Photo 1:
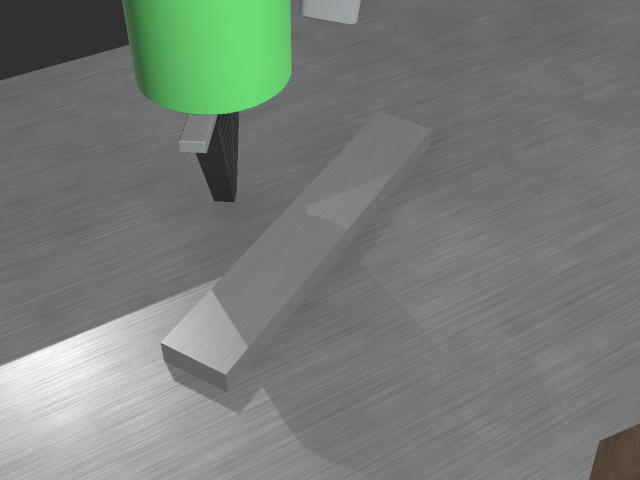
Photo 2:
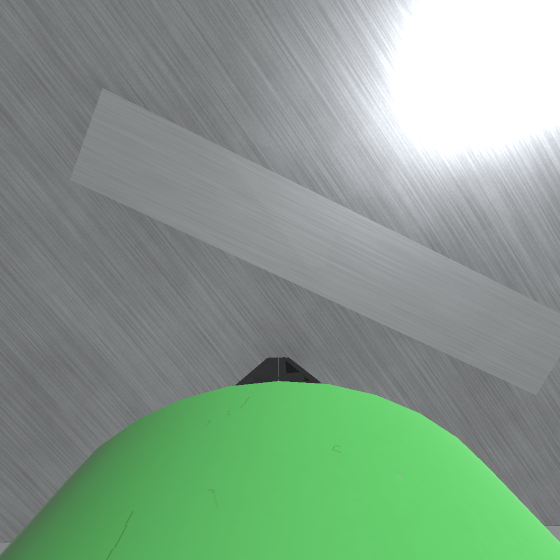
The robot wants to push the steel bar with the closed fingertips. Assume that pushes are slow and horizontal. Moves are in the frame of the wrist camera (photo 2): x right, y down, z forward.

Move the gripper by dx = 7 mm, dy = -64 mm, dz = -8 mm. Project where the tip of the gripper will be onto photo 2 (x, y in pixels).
(296, 214)

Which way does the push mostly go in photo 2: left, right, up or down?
up

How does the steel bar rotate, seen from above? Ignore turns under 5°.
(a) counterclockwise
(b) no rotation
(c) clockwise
c

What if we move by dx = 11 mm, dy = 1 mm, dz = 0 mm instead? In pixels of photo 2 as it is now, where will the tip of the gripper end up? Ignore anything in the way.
(304, 371)
